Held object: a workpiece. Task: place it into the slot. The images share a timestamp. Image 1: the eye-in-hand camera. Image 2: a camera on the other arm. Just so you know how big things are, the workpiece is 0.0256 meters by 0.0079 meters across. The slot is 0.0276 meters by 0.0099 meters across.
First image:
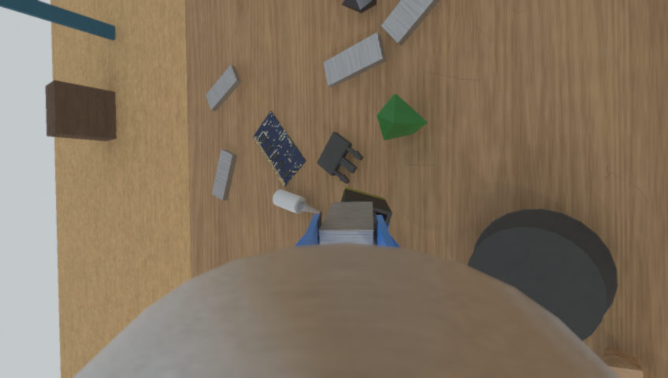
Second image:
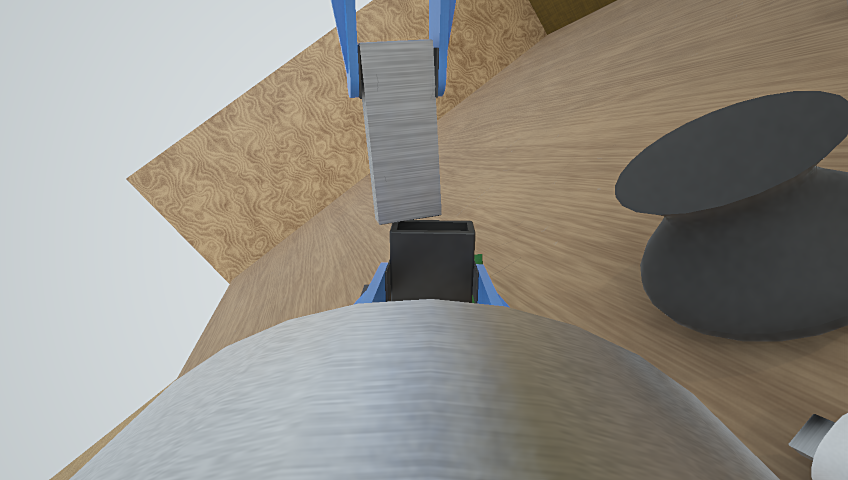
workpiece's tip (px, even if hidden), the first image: (352, 207)
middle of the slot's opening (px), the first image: (365, 215)
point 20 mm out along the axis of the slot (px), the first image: (367, 224)
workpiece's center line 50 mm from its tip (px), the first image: (348, 229)
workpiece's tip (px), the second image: (408, 217)
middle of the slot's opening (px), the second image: (432, 226)
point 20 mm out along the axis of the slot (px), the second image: (433, 176)
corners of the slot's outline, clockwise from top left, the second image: (398, 221), (466, 222), (468, 230), (396, 229)
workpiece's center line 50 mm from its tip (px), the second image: (397, 85)
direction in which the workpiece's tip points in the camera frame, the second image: [0.06, 0.93, 0.37]
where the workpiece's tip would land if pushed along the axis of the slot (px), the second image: (408, 222)
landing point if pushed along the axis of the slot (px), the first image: (352, 206)
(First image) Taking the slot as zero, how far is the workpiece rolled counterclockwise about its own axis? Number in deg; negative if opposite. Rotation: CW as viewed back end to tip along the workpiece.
18
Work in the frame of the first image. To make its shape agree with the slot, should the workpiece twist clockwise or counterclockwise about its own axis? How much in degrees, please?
clockwise, 18°
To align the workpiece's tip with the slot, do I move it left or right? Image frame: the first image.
right
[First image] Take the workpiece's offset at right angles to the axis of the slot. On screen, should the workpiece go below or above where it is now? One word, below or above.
below
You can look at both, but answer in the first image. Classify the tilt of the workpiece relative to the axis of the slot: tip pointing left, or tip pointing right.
right
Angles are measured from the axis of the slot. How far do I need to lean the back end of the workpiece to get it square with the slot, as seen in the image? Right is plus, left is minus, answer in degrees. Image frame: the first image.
4°
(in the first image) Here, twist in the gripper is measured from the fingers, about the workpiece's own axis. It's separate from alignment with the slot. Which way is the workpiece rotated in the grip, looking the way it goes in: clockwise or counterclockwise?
counterclockwise
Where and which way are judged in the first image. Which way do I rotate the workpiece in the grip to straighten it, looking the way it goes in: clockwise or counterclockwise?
clockwise
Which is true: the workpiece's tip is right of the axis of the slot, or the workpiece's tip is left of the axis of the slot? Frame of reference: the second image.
left
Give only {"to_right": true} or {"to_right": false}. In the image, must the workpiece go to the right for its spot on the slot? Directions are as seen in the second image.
{"to_right": true}
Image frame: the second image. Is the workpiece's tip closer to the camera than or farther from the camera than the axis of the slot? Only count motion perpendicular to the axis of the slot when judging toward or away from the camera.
farther
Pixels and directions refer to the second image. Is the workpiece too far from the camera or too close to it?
Too far from the camera, by 3.9 mm.
